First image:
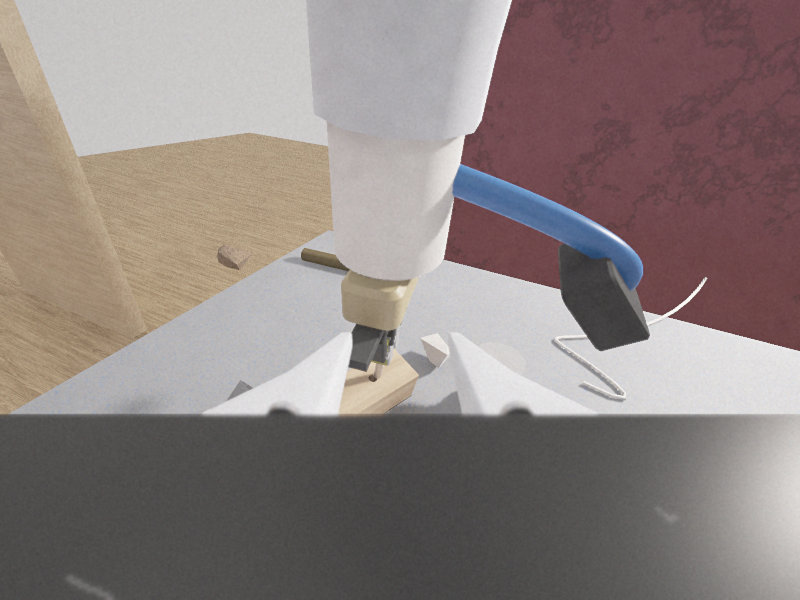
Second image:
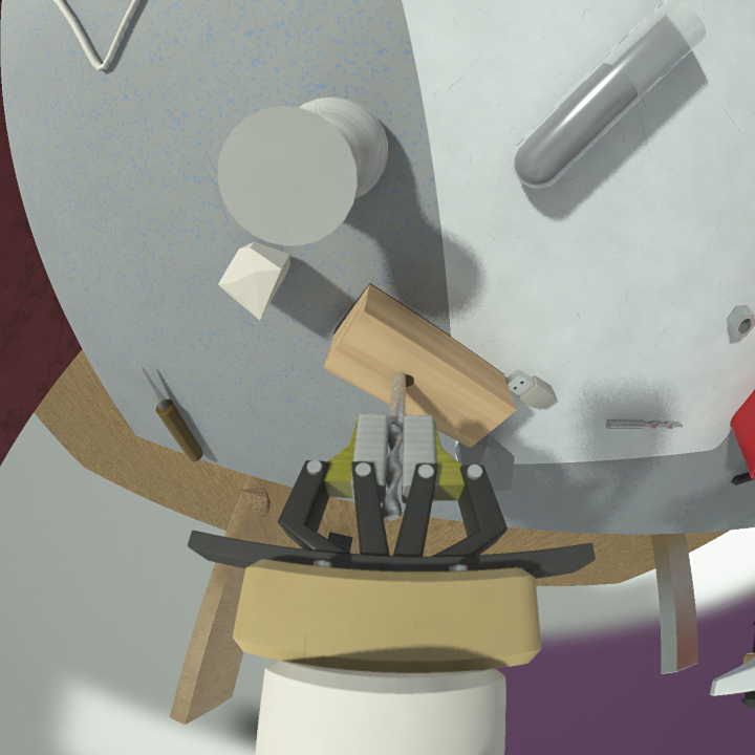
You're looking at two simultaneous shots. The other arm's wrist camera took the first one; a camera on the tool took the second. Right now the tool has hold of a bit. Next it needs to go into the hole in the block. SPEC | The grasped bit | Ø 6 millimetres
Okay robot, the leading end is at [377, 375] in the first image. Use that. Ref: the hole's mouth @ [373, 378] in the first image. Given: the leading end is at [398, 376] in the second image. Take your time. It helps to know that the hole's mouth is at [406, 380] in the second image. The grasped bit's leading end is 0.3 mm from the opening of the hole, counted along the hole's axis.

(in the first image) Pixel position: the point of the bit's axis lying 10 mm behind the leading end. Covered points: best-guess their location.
[379, 367]

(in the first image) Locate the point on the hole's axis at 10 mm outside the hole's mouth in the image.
[375, 370]

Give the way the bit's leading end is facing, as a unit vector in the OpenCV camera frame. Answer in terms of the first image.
[-0.17, 0.75, 0.64]

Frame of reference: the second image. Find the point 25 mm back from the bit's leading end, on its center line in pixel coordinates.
[396, 418]

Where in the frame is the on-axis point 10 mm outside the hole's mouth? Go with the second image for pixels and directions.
[406, 395]

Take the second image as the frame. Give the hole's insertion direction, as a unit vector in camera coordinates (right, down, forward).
[0.06, -0.60, 0.80]

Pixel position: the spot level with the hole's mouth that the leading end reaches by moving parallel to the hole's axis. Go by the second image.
[398, 376]

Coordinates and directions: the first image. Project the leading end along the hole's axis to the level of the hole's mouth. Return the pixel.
[377, 375]

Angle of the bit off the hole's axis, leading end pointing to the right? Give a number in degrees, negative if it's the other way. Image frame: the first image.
2

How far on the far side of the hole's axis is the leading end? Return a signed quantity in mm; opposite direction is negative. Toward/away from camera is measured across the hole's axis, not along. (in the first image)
3.1

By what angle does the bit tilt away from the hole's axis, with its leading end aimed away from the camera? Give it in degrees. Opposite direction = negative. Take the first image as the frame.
-1

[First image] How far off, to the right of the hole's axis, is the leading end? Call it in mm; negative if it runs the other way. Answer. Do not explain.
2.6

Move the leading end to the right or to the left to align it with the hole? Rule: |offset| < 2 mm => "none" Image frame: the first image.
Left
